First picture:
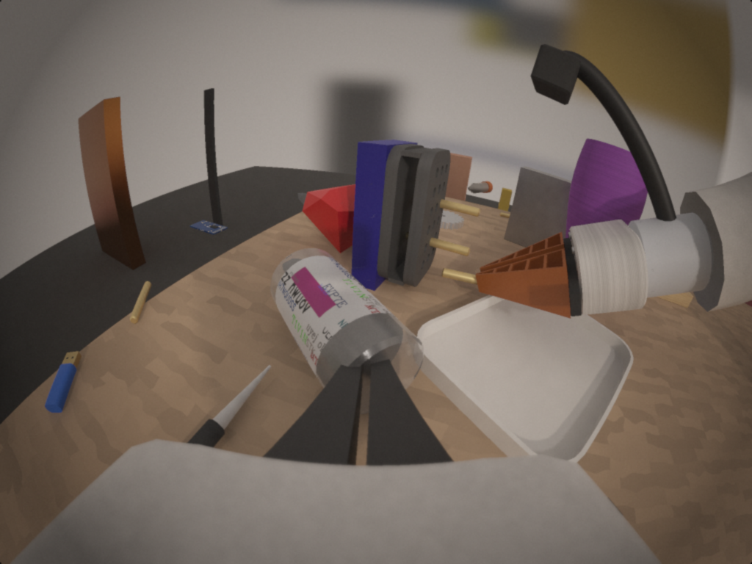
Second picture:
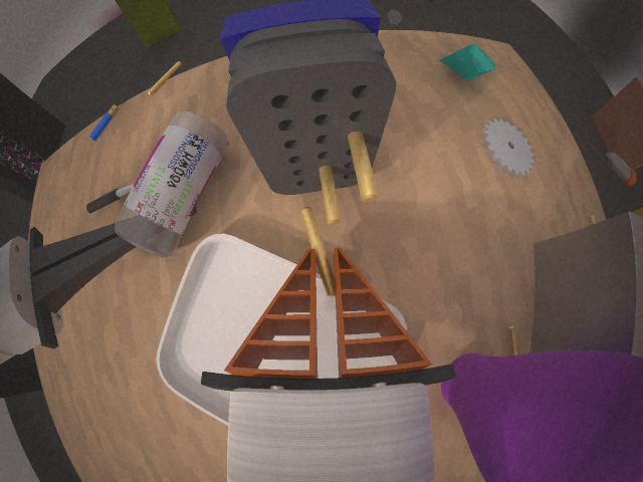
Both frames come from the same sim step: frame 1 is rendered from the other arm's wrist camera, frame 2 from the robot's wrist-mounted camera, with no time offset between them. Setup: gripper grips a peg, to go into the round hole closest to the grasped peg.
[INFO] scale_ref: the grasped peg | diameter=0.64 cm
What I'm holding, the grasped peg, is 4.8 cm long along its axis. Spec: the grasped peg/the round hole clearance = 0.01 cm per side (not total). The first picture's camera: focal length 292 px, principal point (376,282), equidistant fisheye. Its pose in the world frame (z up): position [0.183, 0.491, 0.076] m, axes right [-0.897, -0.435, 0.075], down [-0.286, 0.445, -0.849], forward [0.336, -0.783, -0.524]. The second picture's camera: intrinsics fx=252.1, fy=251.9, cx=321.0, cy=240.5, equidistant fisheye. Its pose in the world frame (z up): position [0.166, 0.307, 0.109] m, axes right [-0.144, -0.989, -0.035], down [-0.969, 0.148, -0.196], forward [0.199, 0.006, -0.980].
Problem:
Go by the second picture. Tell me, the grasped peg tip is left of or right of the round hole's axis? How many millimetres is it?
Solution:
Right, 0.3 mm
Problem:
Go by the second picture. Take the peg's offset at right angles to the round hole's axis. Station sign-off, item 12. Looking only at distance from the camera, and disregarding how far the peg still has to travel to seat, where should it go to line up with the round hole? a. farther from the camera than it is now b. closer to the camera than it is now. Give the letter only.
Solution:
b
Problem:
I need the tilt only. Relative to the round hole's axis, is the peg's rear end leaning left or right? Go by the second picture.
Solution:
Right
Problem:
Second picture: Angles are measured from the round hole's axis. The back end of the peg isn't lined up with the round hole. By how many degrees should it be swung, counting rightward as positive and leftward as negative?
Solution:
-9°
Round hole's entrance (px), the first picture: (422,264)
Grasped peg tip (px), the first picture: (442,272)
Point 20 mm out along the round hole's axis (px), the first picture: (450,272)
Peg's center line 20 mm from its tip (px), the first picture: (470,278)
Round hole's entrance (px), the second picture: (302,183)
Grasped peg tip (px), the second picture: (306,208)
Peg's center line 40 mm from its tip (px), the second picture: (328,281)
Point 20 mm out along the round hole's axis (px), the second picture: (306,217)
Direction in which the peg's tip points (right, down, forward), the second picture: [-0.29, -0.94, 0.19]
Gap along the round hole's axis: 14.5 mm
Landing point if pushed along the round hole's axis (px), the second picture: (302,184)
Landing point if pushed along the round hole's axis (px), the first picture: (422,266)
